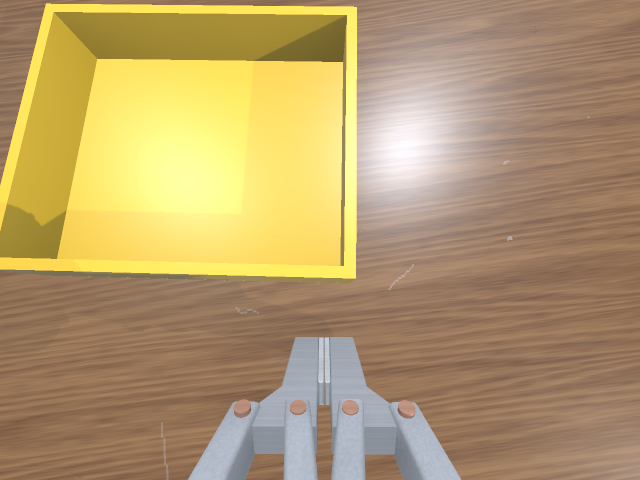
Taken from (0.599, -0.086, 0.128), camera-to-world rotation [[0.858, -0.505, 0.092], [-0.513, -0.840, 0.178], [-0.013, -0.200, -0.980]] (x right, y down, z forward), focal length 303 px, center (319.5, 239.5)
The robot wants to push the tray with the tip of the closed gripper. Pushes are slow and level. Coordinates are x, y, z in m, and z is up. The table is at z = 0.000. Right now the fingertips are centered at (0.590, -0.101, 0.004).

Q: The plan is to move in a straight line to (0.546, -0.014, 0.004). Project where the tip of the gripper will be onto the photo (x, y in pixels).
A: (128, 219)

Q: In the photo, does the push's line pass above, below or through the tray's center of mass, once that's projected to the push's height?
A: Below it

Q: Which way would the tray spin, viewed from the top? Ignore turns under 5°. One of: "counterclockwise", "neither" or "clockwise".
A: clockwise

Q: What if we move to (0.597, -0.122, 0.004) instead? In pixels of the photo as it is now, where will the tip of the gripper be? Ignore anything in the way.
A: (367, 388)

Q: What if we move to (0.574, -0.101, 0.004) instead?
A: (288, 370)
